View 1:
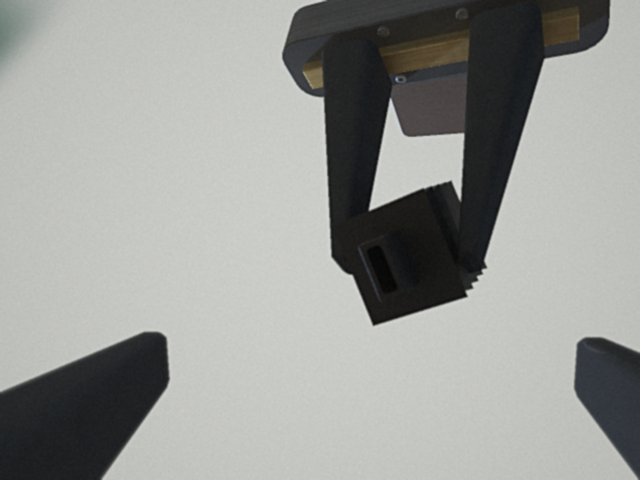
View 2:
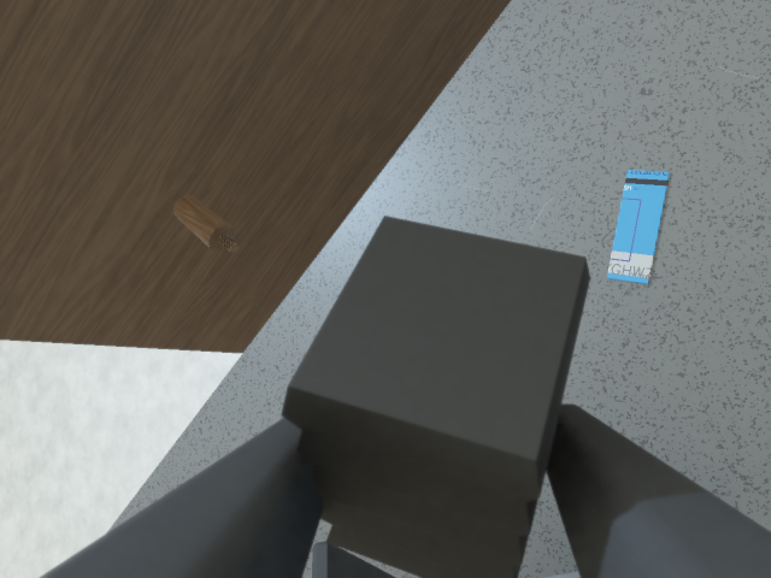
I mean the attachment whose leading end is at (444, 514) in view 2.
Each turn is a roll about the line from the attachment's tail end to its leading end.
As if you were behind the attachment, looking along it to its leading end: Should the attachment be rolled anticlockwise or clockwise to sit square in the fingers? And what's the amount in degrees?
anticlockwise, 18°
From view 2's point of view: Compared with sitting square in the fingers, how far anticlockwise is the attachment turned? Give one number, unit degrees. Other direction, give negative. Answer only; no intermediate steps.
-18
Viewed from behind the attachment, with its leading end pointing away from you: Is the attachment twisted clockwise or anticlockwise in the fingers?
clockwise
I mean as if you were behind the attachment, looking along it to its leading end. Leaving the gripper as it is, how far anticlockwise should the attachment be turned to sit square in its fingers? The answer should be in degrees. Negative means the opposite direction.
18
